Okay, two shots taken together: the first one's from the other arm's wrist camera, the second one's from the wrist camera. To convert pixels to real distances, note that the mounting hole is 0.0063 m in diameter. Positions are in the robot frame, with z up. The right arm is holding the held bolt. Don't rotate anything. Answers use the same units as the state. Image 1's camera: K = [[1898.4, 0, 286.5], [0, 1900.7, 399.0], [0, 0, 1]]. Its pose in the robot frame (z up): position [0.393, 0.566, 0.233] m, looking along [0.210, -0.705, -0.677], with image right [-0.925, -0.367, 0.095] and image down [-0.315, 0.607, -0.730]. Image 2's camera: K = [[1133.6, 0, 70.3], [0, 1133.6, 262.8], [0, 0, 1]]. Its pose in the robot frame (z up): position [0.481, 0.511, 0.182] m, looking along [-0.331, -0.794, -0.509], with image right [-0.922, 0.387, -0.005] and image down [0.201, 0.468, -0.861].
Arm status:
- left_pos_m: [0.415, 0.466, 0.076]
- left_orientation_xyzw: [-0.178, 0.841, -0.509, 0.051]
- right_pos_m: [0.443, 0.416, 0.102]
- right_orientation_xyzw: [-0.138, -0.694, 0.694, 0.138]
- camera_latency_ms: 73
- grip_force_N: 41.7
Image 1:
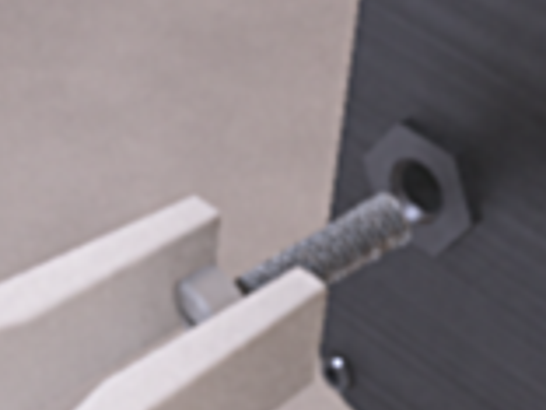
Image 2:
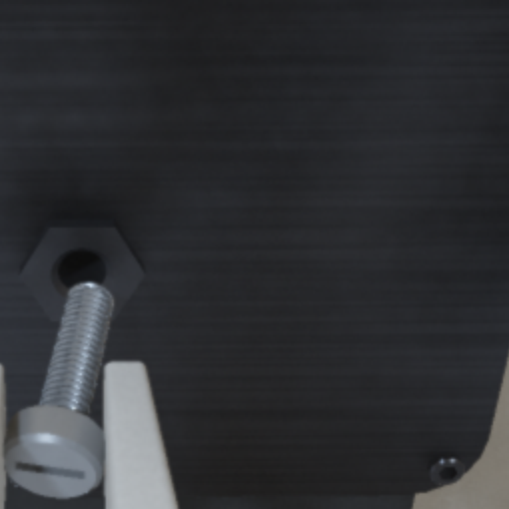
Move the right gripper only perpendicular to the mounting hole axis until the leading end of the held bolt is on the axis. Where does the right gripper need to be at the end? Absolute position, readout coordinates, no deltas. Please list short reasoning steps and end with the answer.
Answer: Now at [0.443, 0.416, 0.102]
Move by [0.001, 0.000, 0.001]
x: 0.443 + 0.001 = 0.444
y: 0.416 + 0.000 = 0.416
z: 0.102 + 0.001 = 0.103
Answer: [0.444, 0.416, 0.103]
